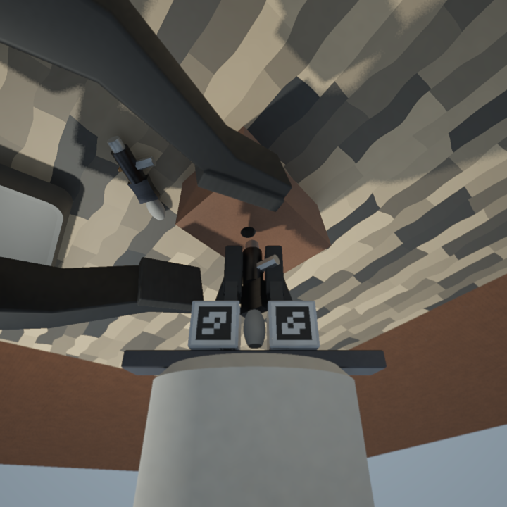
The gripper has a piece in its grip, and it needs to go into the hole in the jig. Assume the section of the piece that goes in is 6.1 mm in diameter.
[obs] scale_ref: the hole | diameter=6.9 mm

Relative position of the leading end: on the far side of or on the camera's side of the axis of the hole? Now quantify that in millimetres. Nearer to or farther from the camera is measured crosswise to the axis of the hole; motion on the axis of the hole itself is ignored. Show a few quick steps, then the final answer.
Leading end at (252, 244), hole at (248, 232)
Gap along the axis ≈ 8.3 mm
Pushed straight in, it lands at (251, 231)
Its miss has a component of 0.5 px towards the camera
Scale that way ≈ 1.58 px/mm
Offset = 0.5 / 1.58 = 0.3 mm
Answer: 0.3 mm to the camera's side
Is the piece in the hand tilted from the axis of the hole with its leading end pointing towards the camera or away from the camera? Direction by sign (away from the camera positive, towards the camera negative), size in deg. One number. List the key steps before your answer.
If it were straight, the piece would be seen about 45° from end-on
It's seen about 50° from end-on
Its back end leans 50 - 45 = 5° away from the camera, so its leading end points towards the camera
Answer: -5
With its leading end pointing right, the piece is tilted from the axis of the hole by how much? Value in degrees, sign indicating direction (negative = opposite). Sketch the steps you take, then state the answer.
Leading end at (252, 244)
30 mm back along its center line: (253, 303)
If it were straight, that would be at (256, 299)
The difference has a component of 3.4 px left
At about 2.6 px/mm, that's 3.4 / 2.6 = 1.3 mm
Its back end leans asin(1.3 / 30) = 2° that way, so its leading end points right
Answer: 2
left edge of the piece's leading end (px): (245, 244)
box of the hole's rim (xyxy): [240, 226, 255, 237]
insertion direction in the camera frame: [-0.06, -0.72, 0.69]
